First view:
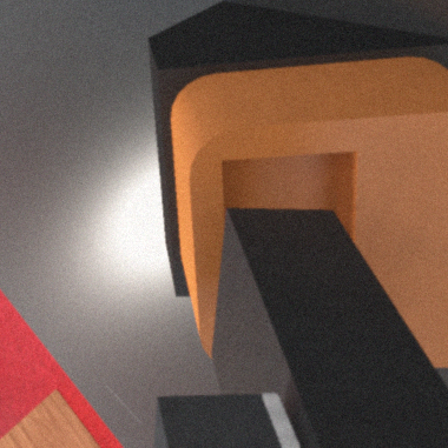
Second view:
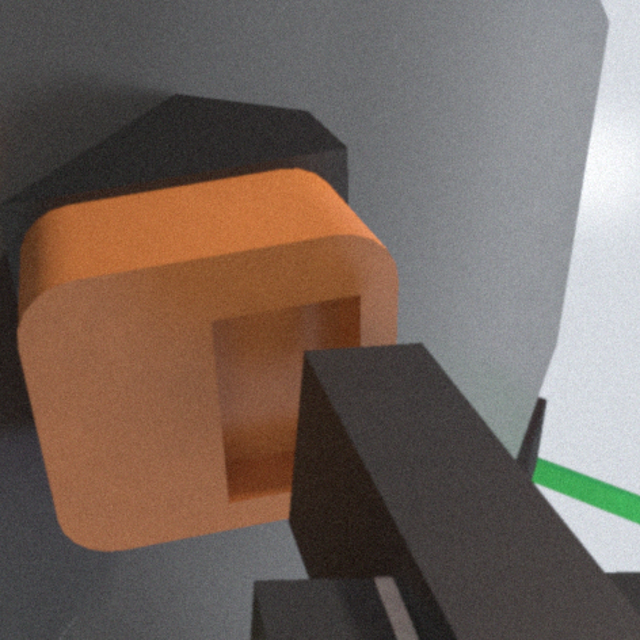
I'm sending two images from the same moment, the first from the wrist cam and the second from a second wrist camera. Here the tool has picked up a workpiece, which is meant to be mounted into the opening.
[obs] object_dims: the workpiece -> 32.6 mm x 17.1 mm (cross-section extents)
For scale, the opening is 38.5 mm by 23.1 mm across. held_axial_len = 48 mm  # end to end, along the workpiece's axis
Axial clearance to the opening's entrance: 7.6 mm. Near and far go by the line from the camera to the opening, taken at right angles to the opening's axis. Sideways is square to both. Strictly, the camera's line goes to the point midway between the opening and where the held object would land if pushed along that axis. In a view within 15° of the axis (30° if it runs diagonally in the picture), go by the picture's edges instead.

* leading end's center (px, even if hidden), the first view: [266, 281]
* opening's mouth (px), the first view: [289, 246]
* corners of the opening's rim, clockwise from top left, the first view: [221, 160], [357, 151], [352, 325], [229, 329]
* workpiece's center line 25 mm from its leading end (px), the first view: [326, 426]
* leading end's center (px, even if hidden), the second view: [349, 431]
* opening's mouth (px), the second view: [290, 405]
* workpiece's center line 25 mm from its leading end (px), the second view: [438, 598]
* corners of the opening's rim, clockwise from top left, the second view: [211, 321], [360, 294], [359, 478], [228, 503]
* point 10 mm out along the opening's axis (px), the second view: [314, 456]
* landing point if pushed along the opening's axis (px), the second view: [328, 394]
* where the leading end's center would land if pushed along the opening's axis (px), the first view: [254, 251]

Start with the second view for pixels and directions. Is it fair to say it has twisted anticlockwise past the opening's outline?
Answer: No

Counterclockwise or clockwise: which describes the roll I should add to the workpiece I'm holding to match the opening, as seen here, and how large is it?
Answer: Counterclockwise, 7°.

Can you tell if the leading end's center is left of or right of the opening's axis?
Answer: right

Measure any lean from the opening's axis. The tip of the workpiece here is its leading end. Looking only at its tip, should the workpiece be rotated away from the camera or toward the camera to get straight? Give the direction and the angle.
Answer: Toward the camera, 2°
